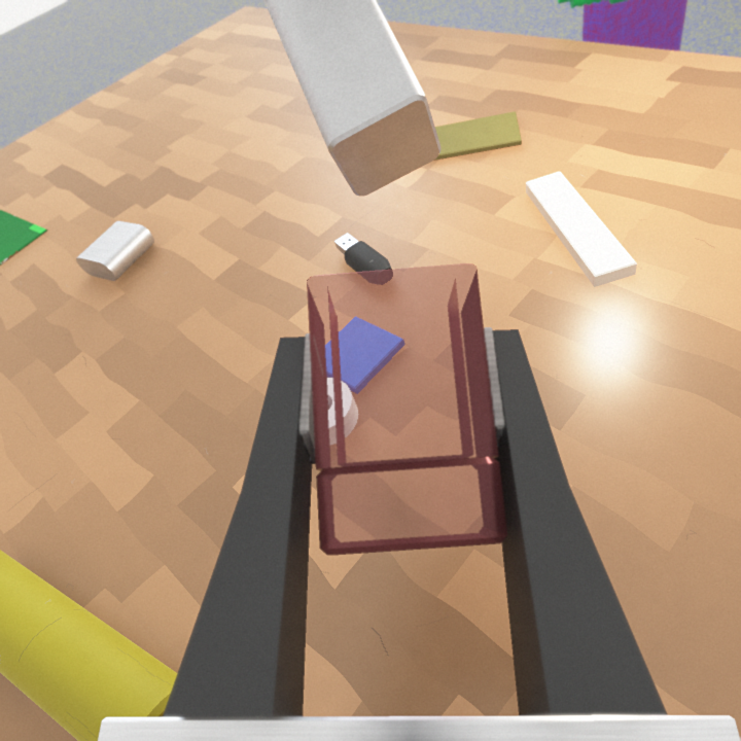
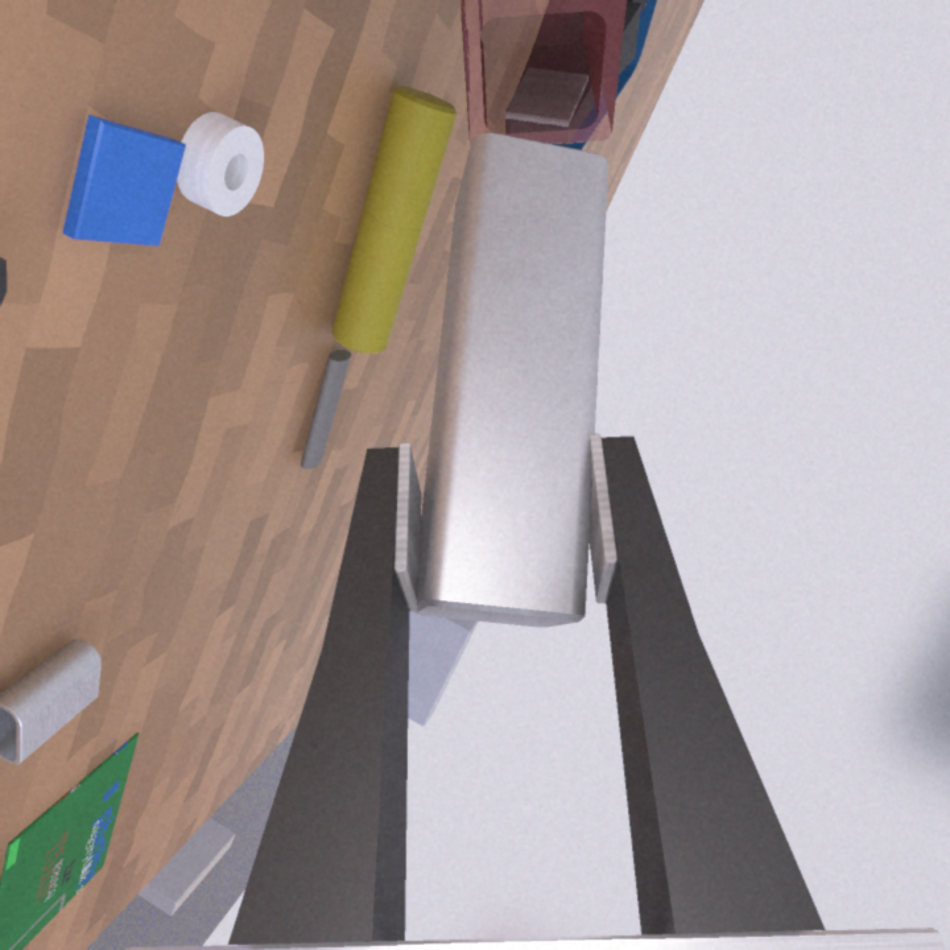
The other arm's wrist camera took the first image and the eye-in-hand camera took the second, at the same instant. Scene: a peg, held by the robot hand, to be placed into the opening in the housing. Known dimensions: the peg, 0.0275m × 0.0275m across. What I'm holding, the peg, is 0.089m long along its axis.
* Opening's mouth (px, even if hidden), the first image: (391, 297)
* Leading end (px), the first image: (388, 152)
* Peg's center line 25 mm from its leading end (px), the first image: (356, 84)
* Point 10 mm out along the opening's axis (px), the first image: (388, 258)
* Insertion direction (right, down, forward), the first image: [0.07, 0.98, -0.21]
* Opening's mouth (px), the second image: (542, 76)
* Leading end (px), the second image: (528, 183)
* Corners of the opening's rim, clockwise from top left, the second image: (479, 18), (608, 9), (597, 128), (484, 135)
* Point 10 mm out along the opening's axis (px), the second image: (544, 101)
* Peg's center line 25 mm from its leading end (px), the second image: (519, 291)
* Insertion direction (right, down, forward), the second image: [-0.02, -0.85, 0.53]
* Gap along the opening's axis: 43 mm
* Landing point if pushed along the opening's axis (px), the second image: (517, 68)
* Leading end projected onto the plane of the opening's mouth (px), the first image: (401, 303)
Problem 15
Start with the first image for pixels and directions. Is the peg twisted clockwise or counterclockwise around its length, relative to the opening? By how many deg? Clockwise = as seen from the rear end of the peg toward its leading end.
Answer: 14° clockwise
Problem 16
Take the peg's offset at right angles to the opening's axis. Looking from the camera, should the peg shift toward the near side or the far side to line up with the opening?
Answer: Near side
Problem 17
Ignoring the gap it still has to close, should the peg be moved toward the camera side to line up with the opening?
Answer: Yes
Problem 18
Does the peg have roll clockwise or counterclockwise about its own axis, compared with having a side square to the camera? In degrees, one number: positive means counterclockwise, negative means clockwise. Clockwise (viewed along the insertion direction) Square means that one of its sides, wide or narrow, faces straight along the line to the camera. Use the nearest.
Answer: 1
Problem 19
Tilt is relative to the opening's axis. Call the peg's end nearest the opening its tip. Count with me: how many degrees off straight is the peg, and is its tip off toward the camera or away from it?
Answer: 7 degrees, toward the camera.
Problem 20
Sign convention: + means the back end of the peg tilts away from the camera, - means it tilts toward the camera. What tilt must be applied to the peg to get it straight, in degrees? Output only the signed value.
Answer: -7
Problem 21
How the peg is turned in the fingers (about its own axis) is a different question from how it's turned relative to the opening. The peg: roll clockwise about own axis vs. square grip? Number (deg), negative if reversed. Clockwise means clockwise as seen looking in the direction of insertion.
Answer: 13
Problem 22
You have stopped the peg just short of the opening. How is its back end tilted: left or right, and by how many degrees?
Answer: Left, 17°
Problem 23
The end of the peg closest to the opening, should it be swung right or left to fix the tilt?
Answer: It should be swung left.
